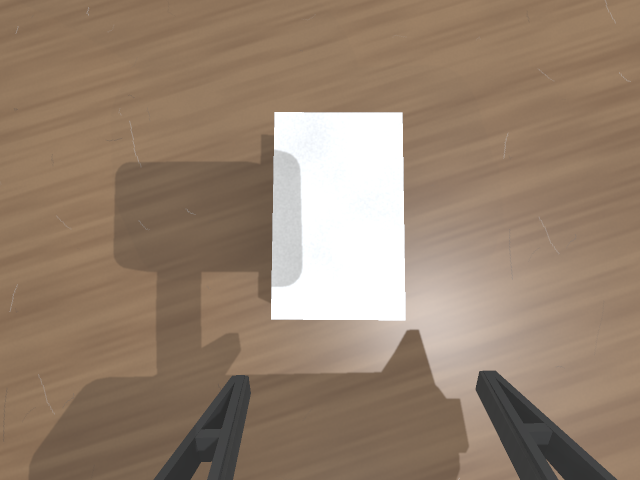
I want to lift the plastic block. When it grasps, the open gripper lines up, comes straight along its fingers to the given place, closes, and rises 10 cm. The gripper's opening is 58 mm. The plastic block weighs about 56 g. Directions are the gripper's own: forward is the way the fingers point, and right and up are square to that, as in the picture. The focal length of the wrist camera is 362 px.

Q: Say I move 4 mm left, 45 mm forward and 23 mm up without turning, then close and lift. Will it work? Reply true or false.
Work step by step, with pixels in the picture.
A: Open fingertips: (253, 232) and (423, 228)
Their height above the table: 6 mm
Way in: clear.
The fingers overlap it by 28 mm from their tips.
Width at the pads: 36 mm
Once gripped, the pads press on it head-on.
Weight: about 56 g
Center of mass: (336, 220)
The pads can hold that.
Answer: true

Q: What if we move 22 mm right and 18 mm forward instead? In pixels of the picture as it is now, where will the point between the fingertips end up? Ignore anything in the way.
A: (429, 333)

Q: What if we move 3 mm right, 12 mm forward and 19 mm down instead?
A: (365, 395)
